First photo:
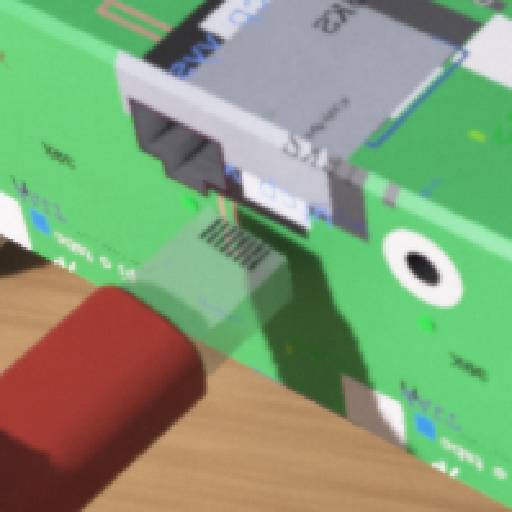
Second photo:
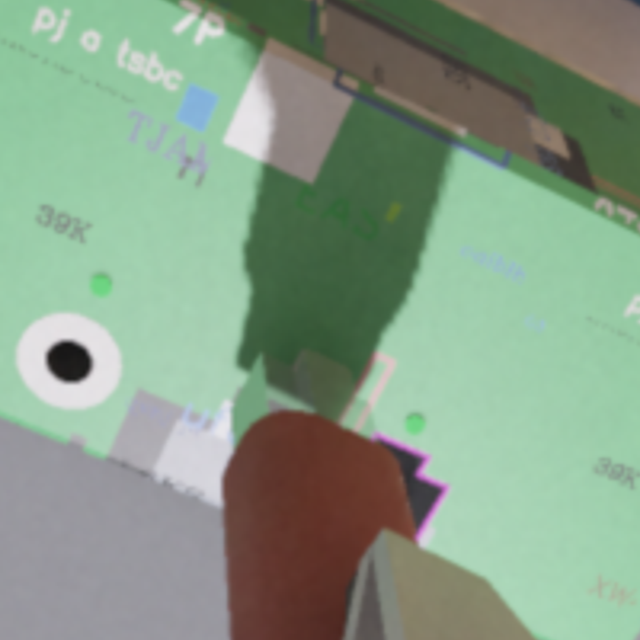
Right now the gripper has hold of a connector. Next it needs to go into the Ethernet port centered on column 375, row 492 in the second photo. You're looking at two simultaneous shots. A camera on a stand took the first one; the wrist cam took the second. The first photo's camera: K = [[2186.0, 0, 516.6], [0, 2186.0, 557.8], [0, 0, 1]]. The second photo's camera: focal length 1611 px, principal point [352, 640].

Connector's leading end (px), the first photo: [252, 250]
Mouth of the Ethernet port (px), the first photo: [179, 146]
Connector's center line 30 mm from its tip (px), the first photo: [56, 429]
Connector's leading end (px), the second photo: [299, 405]
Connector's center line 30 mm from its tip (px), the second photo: [325, 571]
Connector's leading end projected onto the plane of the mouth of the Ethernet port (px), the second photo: [300, 390]
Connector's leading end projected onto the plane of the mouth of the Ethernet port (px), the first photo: [270, 233]

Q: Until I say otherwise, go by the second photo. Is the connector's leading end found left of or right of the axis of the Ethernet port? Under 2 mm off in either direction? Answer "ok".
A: Left

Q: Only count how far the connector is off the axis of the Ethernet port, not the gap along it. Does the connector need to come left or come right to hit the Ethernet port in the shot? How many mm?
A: Right, 7.6 mm

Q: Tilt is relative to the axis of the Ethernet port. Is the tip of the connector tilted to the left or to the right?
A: The tip is tilted to the left.

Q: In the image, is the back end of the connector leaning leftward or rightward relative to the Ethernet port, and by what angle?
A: Rightward, 5°

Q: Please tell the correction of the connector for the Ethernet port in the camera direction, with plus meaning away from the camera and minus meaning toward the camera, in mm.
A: +11.2 mm

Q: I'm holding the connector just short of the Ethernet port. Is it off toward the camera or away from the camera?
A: It's off toward the camera.

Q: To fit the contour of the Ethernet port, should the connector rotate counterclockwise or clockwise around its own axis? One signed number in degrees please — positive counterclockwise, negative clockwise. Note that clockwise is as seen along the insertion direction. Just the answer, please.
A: +3

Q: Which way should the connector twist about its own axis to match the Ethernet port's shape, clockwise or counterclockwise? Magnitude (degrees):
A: Counterclockwise, 3 deg
